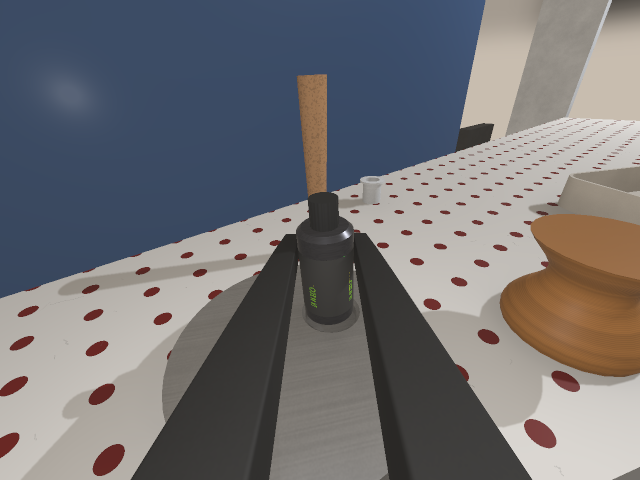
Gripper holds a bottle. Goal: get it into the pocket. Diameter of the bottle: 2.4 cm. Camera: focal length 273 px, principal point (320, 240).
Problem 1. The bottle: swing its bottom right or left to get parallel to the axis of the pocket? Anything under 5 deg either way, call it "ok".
ok

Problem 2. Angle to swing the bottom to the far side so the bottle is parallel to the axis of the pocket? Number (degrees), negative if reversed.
-1
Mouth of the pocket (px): (330, 310)
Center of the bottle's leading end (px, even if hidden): (329, 309)
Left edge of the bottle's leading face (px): (309, 309)
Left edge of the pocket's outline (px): (305, 310)
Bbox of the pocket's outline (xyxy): [305, 293, 356, 329]
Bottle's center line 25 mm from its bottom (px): (327, 269)
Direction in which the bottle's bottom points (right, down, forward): [0.06, 0.86, 0.51]
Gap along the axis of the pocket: 2.2 mm
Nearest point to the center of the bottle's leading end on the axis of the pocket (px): (330, 306)
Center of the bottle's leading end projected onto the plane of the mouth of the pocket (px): (329, 312)
